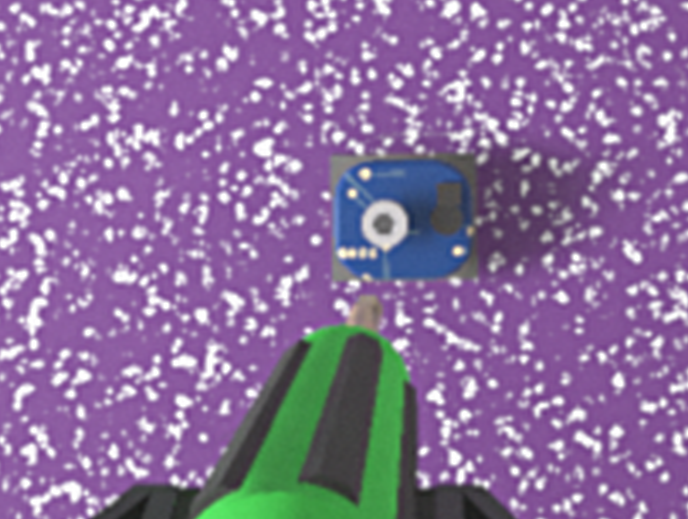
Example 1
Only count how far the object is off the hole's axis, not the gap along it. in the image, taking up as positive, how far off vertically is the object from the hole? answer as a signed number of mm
-7.3 mm

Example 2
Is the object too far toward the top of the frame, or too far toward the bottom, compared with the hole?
Too far toward the bottom

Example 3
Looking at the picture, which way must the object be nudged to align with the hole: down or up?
Up
